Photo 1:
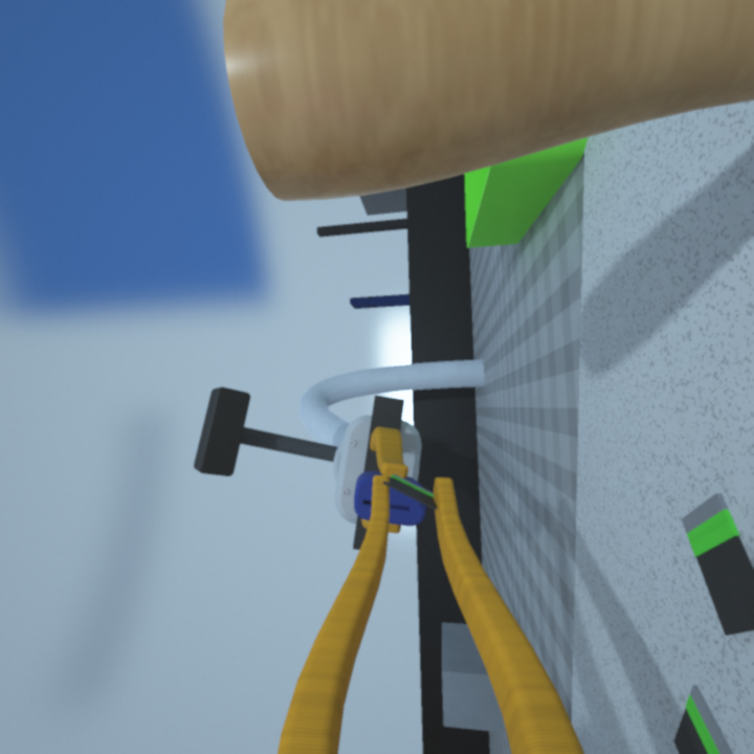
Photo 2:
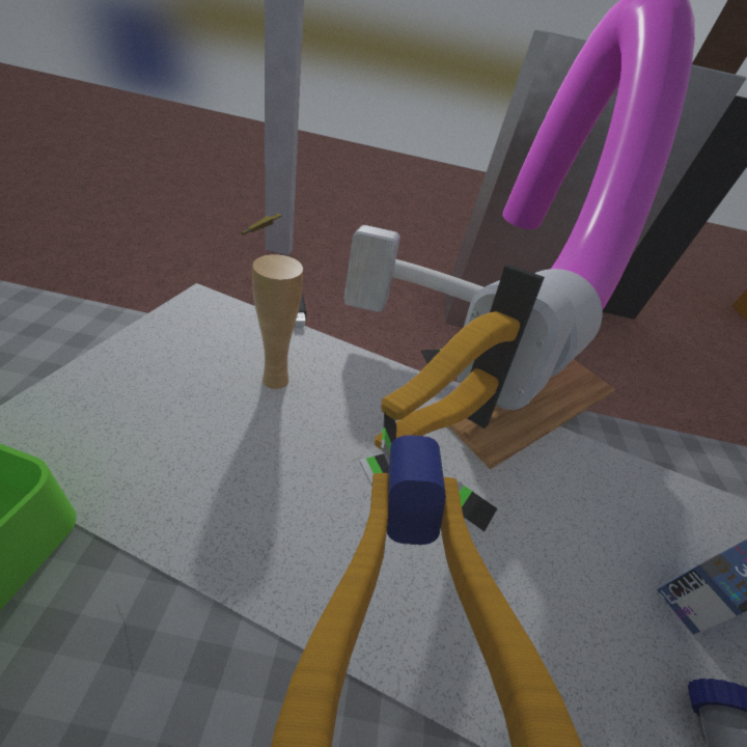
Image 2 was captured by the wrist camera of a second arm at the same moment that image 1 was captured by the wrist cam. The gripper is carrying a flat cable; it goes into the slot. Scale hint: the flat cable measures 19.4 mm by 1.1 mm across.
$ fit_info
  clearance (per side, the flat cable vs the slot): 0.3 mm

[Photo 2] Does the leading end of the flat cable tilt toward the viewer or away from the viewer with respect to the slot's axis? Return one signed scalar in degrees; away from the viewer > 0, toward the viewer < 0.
12
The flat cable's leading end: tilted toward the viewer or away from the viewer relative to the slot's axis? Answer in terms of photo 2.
Away
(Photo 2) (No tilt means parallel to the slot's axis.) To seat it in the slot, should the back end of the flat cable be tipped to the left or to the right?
left
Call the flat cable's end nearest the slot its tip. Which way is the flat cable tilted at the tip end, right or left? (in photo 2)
Left
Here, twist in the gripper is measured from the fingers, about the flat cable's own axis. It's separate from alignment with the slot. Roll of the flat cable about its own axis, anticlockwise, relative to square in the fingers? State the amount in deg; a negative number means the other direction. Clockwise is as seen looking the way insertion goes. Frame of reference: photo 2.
-23
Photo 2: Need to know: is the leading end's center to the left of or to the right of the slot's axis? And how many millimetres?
Left, 11.4 mm
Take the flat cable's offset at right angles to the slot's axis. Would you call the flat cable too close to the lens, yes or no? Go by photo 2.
No
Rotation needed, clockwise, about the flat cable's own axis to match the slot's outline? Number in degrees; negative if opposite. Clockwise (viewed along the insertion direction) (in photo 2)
-17
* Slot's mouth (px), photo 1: (387, 505)
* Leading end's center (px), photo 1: (415, 485)
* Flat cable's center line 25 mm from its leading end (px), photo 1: (410, 494)
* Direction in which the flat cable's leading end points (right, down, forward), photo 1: [0.18, 0.13, 0.97]
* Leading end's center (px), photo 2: (388, 462)
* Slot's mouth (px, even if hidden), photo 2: (417, 462)
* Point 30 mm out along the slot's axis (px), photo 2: (414, 415)
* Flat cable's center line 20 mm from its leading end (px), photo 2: (390, 424)
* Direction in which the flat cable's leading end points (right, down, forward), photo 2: [-0.08, 0.68, -0.73]
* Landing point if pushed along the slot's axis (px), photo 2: (388, 478)
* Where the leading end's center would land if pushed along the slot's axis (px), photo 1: (412, 482)
